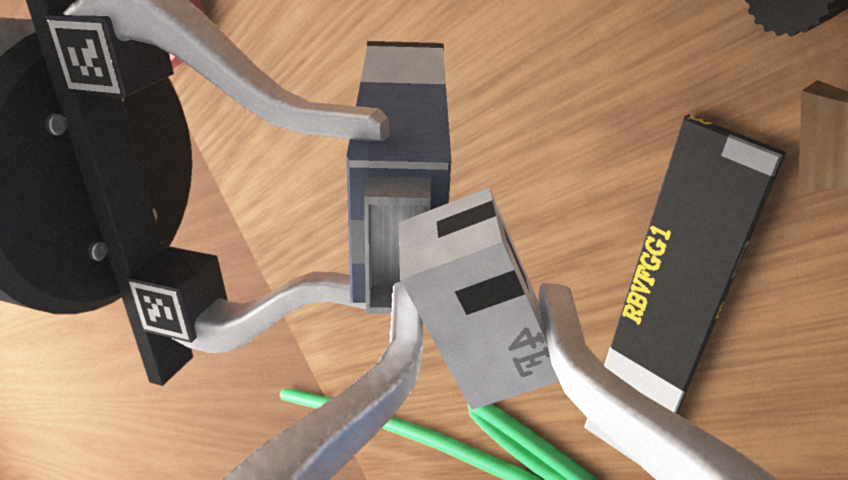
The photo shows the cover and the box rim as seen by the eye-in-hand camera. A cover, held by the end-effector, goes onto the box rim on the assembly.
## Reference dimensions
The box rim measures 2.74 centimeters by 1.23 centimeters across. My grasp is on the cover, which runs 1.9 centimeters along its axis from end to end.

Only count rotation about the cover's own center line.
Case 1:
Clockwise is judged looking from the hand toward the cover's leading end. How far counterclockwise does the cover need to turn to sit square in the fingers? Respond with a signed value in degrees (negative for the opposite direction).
-25

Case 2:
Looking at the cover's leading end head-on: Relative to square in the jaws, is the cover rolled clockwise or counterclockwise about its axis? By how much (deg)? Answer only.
Clockwise, 25°

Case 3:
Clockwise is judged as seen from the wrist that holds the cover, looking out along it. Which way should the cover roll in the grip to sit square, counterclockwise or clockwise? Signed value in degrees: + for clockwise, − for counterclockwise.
+25

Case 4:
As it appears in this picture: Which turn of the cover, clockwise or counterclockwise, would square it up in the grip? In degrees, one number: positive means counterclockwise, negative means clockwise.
-25

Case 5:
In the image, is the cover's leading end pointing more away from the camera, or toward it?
Away
